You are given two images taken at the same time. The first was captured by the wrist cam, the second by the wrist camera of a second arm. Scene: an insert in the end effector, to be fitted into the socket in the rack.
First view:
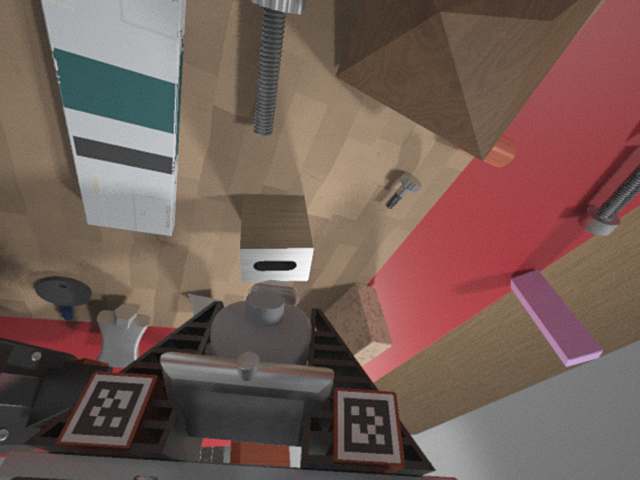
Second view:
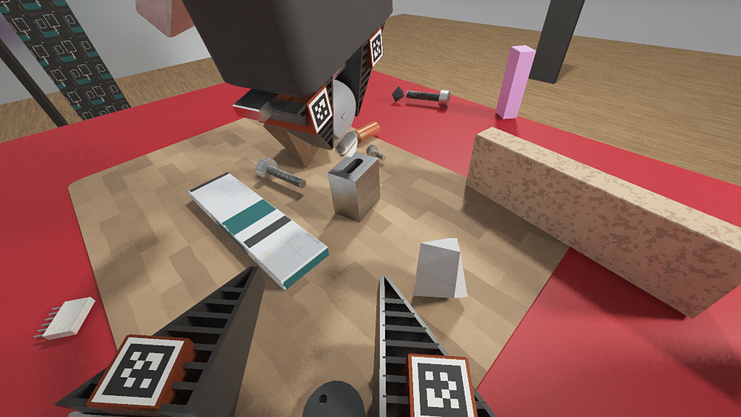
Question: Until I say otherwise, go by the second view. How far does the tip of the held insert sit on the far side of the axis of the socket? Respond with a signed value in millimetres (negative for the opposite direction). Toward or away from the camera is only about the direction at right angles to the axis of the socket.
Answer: 0
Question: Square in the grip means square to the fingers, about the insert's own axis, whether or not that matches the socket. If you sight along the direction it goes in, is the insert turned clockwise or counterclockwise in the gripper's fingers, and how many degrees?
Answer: Clockwise, 2.9 degrees
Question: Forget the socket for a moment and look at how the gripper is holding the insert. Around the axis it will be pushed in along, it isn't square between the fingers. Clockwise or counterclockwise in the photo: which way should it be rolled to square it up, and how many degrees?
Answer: counterclockwise, 2.9 degrees
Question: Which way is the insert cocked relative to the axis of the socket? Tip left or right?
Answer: right
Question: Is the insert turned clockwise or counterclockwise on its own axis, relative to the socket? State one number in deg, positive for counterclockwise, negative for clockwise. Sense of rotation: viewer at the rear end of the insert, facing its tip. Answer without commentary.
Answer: 0.0
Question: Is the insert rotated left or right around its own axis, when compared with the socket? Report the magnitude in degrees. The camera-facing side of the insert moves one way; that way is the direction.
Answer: 0.0 degrees
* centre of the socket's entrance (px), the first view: (275, 265)
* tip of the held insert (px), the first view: (276, 282)
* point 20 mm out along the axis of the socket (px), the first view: (277, 302)
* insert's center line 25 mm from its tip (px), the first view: (267, 323)
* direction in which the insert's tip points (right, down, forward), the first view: [0.02, -0.49, 0.87]
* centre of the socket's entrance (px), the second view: (353, 165)
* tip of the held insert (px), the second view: (352, 153)
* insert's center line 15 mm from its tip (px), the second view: (342, 136)
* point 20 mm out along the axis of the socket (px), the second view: (350, 140)
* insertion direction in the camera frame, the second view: [0.06, 0.74, 0.67]
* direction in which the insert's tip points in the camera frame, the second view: [0.38, 0.66, 0.64]
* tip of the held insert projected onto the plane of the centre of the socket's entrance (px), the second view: (353, 165)
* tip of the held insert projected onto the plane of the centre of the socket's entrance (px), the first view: (276, 266)
